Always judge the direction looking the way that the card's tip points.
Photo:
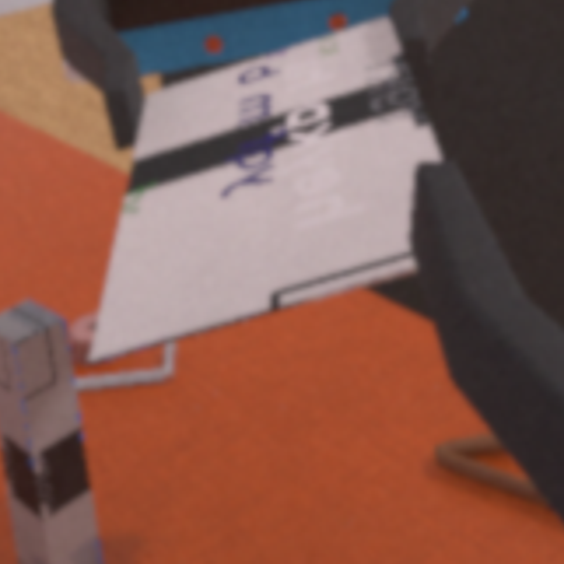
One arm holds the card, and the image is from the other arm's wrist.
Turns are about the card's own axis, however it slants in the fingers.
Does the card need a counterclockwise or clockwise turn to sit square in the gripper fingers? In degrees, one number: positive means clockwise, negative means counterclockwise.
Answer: -9
